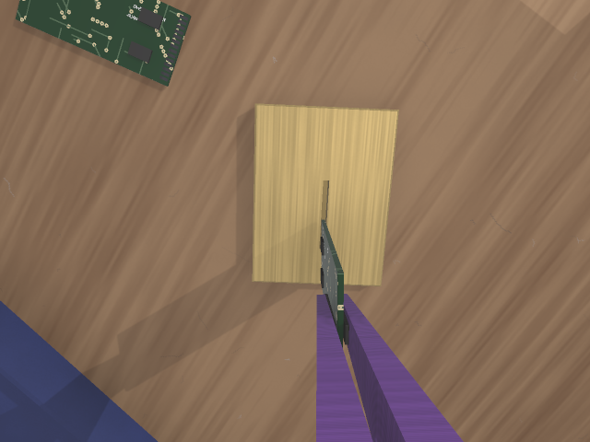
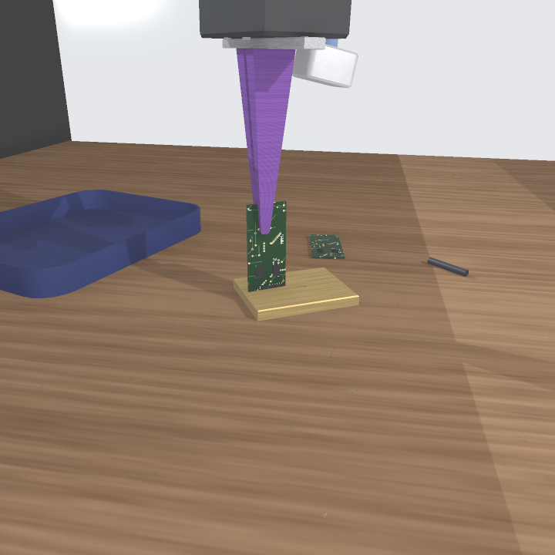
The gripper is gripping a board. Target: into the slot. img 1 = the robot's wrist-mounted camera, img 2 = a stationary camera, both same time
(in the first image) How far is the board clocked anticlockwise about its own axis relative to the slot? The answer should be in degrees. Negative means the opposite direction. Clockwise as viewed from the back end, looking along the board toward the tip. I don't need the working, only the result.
3
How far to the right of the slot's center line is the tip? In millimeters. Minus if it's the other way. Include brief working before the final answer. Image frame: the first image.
Tip at (322, 251), slot at (324, 215)
Gap along the axis ≈ 2.3 mm
Pushed straight in, it lands at (322, 250)
Its miss has a component of 1.0 px to the left
Scale that way ≈ 2.18 px/mm
Offset = 1.0 / 2.18 = 0.5 mm
Answer: -0.5
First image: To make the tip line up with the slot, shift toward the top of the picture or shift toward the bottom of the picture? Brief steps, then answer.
Tip at (322, 251), slot at (324, 215)
Gap along the axis ≈ 2.3 mm
Pushed straight in, it lands at (322, 250)
Its miss has a component of 35.2 px toward the bottom of the picture
Scale that way ≈ 2.11 px/mm
Offset = 35.2 / 2.11 = 16.7 mm
Answer: Up
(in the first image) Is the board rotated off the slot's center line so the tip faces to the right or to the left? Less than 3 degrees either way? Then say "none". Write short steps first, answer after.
Tip at (322, 251)
50 mm back along its center line: (333, 300)
If it were straight, that would be at (337, 300)
The difference has a component of 3.4 px to the left
At about 3.25 px/mm, that's 3.4 / 3.25 = 1.0 mm
Its back end leans asin(1.0 / 50) = 1° that way, so its tip points to the right
Answer: none
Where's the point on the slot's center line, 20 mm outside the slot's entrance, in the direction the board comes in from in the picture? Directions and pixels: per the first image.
(328, 224)
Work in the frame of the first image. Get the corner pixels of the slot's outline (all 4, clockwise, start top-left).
(323, 180), (329, 180), (325, 248), (319, 248)
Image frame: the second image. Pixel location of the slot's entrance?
(287, 288)
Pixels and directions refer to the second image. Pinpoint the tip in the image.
(266, 288)
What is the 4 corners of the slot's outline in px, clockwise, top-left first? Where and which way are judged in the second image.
(267, 290), (305, 285), (306, 286), (268, 291)
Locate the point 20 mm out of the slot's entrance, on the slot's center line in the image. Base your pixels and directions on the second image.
(287, 264)
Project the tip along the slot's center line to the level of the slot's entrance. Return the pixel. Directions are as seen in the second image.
(266, 291)
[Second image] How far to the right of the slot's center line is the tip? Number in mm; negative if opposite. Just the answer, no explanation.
-15.5
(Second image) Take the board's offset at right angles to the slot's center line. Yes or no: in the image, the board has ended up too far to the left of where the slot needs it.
Yes
